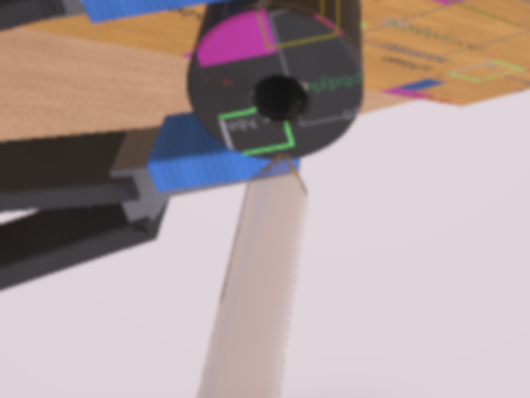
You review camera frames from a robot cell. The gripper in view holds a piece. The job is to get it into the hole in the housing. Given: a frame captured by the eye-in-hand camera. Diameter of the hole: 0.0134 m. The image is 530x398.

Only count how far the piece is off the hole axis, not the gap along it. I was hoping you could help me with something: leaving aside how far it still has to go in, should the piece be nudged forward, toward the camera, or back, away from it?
back
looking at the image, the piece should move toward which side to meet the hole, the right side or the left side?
the left side
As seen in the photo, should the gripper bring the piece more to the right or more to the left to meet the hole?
It should bring it more to the left.
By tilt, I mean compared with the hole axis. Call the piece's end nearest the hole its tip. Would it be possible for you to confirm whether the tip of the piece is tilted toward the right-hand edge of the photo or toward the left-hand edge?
It is tilted toward the right-hand edge.
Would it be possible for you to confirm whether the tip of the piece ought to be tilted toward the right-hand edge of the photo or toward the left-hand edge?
It ought to be tilted toward the left-hand edge.
